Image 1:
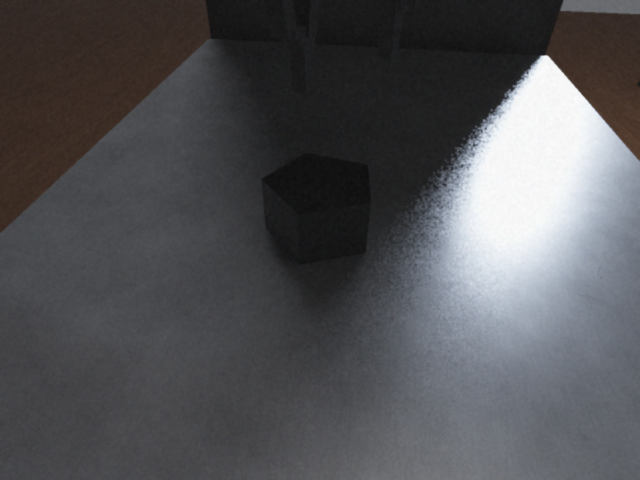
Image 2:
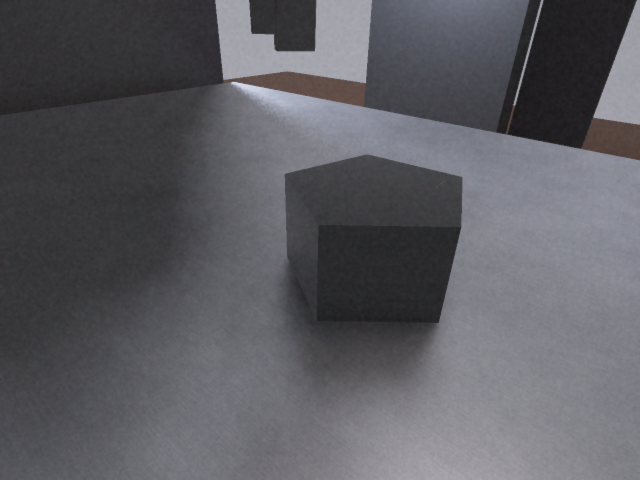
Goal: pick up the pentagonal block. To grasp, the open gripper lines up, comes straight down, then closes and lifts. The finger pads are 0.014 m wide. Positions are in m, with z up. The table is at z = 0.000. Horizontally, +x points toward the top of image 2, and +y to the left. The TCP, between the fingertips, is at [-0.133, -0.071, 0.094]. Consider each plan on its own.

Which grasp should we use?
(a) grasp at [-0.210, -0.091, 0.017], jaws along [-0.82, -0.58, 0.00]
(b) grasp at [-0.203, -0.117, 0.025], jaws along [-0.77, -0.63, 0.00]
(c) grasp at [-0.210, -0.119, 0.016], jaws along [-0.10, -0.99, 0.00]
(c)

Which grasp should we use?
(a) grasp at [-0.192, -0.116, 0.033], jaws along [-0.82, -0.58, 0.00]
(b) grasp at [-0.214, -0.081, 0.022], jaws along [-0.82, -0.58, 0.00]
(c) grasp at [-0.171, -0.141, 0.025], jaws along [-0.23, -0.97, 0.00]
(a)

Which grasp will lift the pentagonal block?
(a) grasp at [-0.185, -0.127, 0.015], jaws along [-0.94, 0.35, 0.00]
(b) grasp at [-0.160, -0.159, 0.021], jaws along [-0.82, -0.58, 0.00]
(a)
